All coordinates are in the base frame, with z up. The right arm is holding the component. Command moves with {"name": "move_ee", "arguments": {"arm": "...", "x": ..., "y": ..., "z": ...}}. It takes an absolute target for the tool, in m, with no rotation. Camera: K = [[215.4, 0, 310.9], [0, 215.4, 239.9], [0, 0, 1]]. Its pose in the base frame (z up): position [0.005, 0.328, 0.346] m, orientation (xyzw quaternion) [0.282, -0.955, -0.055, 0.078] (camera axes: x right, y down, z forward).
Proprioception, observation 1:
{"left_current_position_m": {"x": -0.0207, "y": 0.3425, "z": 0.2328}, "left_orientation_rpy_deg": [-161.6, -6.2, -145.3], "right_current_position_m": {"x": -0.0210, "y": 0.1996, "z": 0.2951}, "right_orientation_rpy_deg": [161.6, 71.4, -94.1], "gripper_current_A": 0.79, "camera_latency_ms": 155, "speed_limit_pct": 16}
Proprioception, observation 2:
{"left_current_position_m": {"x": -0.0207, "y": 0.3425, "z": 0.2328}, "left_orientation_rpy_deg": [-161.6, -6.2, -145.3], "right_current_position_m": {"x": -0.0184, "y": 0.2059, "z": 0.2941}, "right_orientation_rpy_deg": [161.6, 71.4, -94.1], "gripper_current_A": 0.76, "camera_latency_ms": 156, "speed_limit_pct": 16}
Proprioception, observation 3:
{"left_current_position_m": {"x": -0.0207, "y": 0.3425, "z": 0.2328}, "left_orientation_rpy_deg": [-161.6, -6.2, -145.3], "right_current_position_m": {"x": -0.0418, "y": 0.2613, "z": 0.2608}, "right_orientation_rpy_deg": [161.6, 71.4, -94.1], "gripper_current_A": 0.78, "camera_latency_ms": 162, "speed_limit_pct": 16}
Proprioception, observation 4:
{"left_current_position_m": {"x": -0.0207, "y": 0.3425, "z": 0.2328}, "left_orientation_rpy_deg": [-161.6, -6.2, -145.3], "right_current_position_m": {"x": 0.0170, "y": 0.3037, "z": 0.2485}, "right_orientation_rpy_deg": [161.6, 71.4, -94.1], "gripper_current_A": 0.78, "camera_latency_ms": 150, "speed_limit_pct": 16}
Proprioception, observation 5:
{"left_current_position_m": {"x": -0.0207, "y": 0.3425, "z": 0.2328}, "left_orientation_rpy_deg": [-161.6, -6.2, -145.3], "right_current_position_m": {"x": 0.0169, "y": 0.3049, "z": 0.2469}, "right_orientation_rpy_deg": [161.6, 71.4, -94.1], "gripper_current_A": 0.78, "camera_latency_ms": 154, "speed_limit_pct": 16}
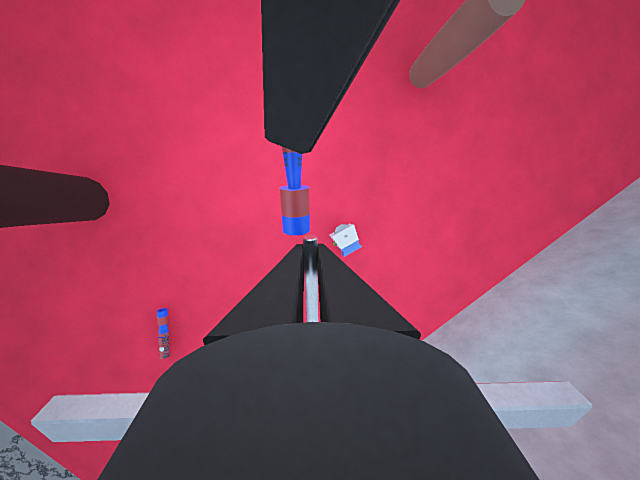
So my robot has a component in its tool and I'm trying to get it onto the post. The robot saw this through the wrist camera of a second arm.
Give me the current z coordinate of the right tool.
0.2469 m
